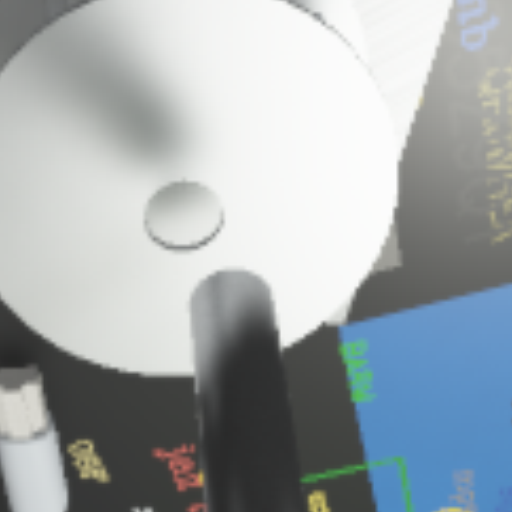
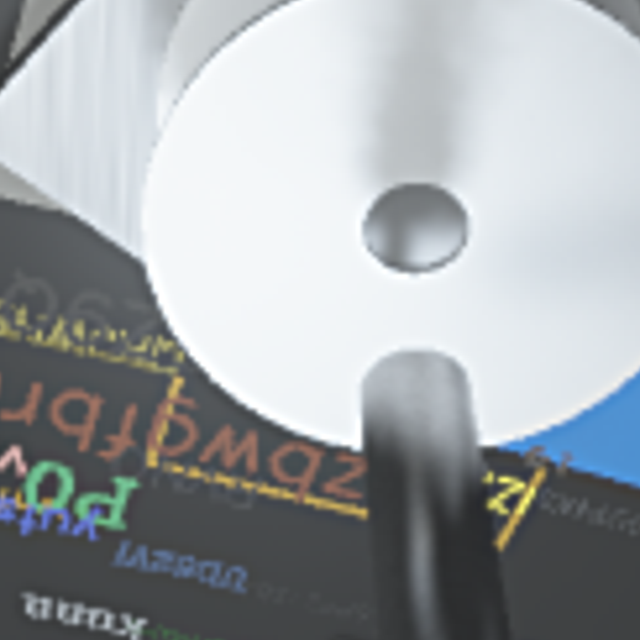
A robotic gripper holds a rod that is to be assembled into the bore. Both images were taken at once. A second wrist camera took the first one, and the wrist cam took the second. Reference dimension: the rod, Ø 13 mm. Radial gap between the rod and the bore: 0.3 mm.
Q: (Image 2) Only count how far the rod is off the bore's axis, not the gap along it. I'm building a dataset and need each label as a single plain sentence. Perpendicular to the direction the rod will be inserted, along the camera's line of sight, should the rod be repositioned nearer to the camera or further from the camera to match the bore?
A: It should be repositioned nearer to the camera.

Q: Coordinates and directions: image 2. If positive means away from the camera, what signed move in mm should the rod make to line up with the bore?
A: -5.7 mm

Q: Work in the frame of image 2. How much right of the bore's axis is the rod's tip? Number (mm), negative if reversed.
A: -2.7
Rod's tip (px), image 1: (231, 304)
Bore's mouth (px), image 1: (183, 217)
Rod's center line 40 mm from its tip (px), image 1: (253, 491)
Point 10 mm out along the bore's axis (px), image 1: (186, 251)
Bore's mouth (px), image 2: (416, 229)
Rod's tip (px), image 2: (415, 393)
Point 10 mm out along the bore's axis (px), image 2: (422, 271)
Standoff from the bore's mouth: 27.0 mm
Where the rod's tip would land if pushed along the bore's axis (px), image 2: (400, 269)
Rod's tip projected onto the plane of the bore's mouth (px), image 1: (219, 206)

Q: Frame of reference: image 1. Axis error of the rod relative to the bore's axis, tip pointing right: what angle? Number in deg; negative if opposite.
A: 0

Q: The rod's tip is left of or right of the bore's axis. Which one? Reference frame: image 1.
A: Right

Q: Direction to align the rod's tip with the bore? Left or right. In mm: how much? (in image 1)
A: Left, 6.2 mm
